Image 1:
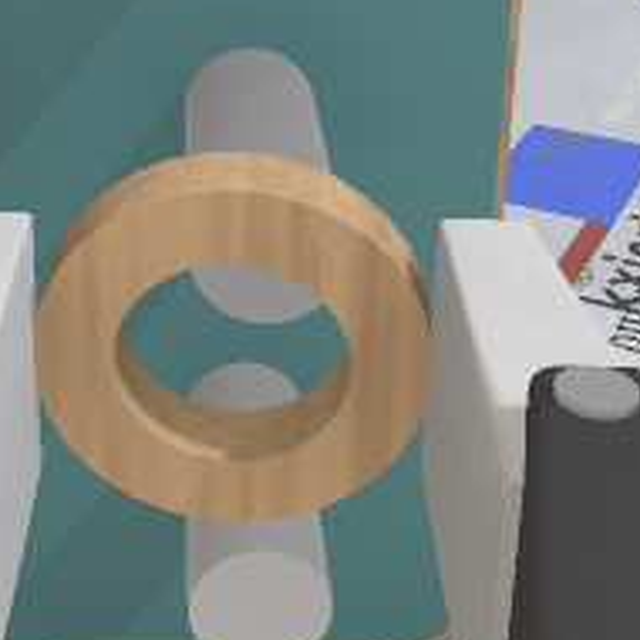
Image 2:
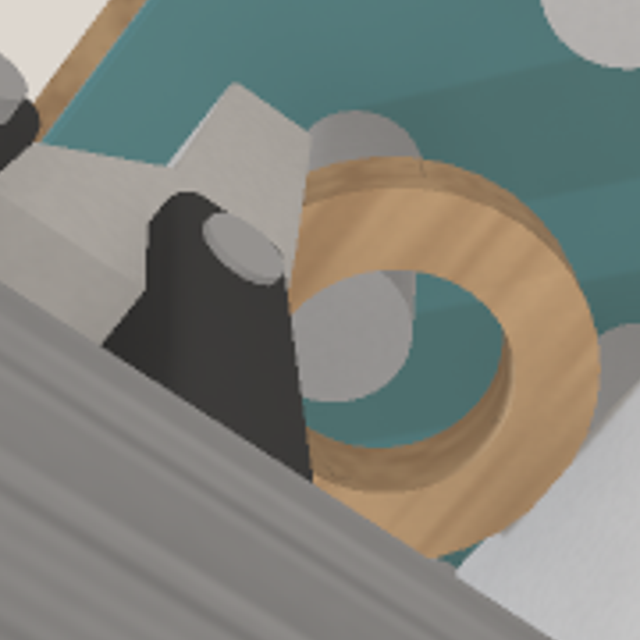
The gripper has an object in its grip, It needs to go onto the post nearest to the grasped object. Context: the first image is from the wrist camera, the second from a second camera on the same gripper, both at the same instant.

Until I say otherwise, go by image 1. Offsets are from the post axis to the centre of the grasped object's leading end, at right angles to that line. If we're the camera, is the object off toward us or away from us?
away from us
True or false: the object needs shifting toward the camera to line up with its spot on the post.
True
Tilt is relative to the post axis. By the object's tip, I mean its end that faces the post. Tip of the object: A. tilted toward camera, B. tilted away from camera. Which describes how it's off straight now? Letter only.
A
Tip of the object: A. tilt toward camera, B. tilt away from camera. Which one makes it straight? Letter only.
B
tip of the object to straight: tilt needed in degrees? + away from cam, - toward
+4°
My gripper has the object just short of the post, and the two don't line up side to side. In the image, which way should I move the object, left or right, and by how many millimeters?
Right, 3 mm
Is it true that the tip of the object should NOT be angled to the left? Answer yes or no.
no
